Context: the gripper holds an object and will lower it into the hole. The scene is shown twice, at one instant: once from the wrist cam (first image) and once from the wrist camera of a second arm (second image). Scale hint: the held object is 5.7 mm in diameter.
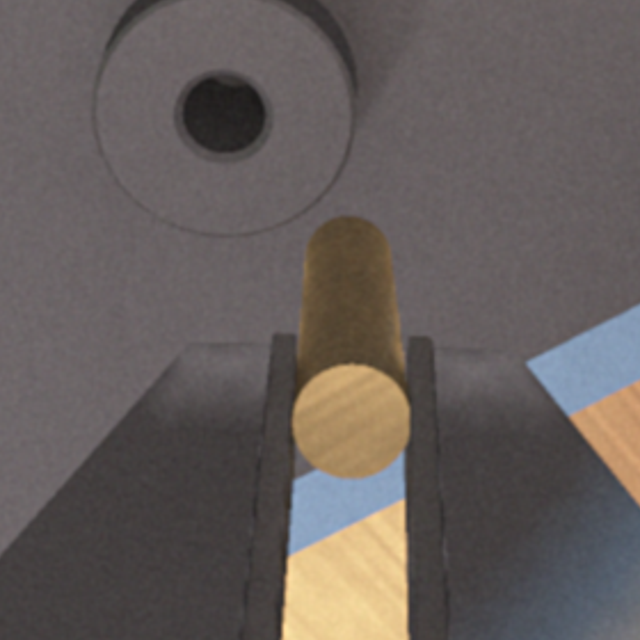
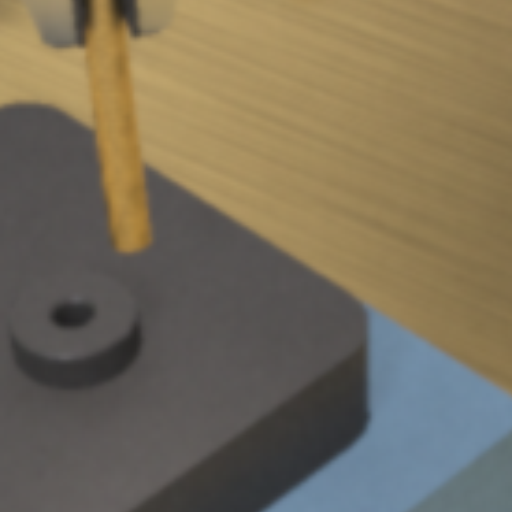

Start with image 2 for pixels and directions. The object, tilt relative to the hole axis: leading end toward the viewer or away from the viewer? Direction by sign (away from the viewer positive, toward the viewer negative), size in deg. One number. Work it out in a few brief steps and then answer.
If it were straight, the object would be seen about 51° from end-on
It's seen about 62° from end-on
Its rear end leans 62 - 51 = 11° away from the viewer, so its leading end points toward the viewer
=> -11
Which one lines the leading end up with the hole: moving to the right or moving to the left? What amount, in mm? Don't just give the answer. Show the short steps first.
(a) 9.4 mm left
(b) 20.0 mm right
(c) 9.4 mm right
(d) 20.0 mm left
Leading end at (130, 241), hole at (72, 312)
Gap along the axis ≈ 14.6 mm
Pushed straight in, it lands at (140, 320)
Its miss has a component of 65.9 px to the right
Scale that way ≈ 7.04 px/mm
Offset = 65.9 / 7.04 = 9.4 mm
=> a
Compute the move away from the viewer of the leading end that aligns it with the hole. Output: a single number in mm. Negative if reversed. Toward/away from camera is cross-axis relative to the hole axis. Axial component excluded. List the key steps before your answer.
Image 2: leading end at (130, 241), hole at (72, 312)
Image 1: leading end at (348, 258), hole at (223, 117)
Let g be the gap along the axis, d the offset away from image 2's camera, and s the offset to the right in image 2
s ≈ 9.4 mm
In image 2 it looks 8.4 mm out along the axis: 0.75 g + 0.66 d - 0.01 s = 8.4
In image 1 it looks 7.5 mm out along the axis: 0.34 g - 0.94 d - 0.09 s = 7.5
Solving: g = 14.5 mm, d = -3.6 mm
=> 3.6
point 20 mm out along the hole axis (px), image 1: (203, 224)
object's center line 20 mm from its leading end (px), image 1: (349, 327)
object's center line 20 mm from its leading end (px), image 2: (113, 107)
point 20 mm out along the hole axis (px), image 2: (56, 202)
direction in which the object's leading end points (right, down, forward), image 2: [0.08, 0.84, 0.54]
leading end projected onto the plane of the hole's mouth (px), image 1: (350, 178)
